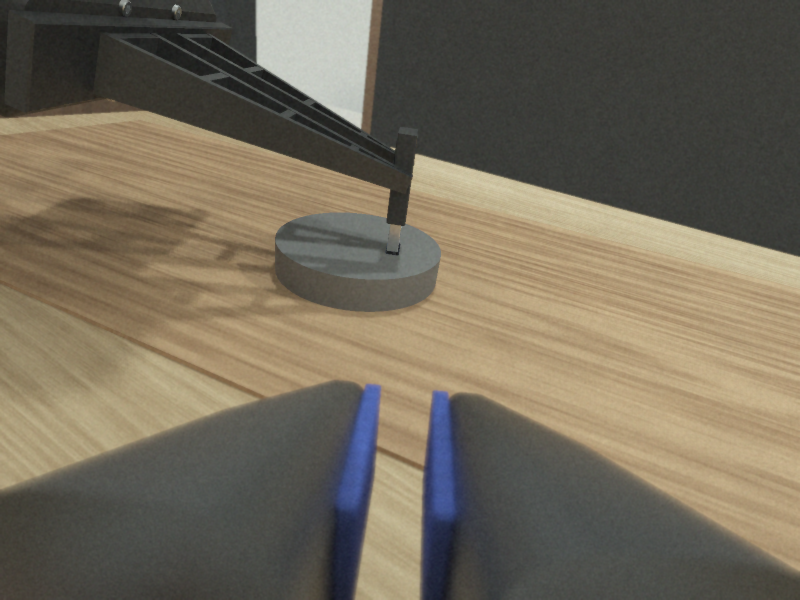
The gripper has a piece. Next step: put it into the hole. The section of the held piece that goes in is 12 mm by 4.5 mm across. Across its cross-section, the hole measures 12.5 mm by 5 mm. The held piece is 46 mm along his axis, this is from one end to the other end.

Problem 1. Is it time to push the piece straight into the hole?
Yes. It's lined up and straight, so guide it straight in.
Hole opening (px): (393, 248)
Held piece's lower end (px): (393, 246)
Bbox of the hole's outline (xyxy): [385, 241, 399, 255]
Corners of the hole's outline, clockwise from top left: (388, 241), (399, 243), (398, 255), (385, 253)
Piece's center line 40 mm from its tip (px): (406, 148)
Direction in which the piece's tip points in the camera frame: [-0.13, 0.86, 0.49]
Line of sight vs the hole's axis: 67°
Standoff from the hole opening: 1 mm
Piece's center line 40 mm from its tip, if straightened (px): (406, 147)
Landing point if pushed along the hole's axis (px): (392, 248)
